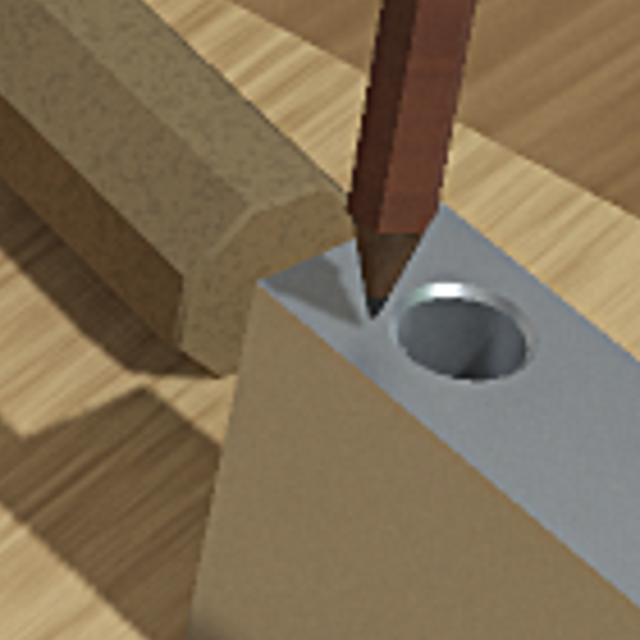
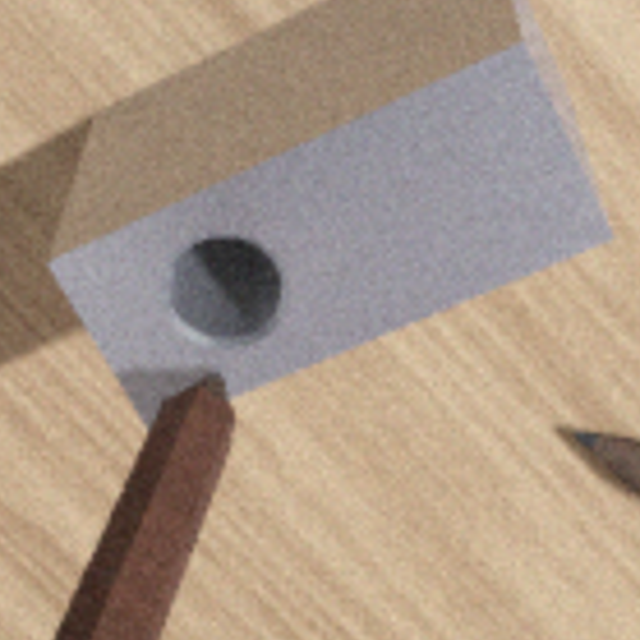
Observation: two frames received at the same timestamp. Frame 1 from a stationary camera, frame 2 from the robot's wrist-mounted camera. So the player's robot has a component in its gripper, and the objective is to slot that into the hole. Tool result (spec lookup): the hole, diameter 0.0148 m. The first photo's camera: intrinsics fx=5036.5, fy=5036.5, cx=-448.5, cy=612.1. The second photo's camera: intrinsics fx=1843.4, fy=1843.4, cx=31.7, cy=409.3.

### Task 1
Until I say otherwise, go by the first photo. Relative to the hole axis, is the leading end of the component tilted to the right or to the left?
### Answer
Right
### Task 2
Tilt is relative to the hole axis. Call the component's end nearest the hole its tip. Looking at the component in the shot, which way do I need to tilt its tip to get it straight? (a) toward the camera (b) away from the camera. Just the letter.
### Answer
b
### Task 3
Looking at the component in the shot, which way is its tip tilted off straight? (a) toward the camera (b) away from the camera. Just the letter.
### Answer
a
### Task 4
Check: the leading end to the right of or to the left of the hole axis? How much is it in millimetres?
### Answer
Left, 10.1 mm
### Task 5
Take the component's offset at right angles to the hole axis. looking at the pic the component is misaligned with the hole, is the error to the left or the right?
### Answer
to the left
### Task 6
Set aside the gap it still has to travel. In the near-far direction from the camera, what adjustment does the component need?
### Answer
Move it farther from the camera.
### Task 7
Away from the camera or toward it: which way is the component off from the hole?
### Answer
toward
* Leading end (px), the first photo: x=372, y=316
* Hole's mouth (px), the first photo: x=463, y=331
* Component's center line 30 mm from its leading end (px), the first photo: x=414, y=82
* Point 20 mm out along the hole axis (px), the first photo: x=496, y=192
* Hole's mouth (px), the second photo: x=224, y=291
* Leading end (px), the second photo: x=218, y=373
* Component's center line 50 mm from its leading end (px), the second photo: x=132, y=579
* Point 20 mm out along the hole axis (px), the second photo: x=215, y=363
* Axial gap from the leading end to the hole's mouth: 2.3 mm
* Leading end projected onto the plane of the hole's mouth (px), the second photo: x=219, y=364
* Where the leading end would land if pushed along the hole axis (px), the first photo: x=369, y=332
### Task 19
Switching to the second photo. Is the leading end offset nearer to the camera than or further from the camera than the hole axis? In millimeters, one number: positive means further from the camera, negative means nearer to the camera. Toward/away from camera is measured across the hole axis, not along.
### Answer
10.8
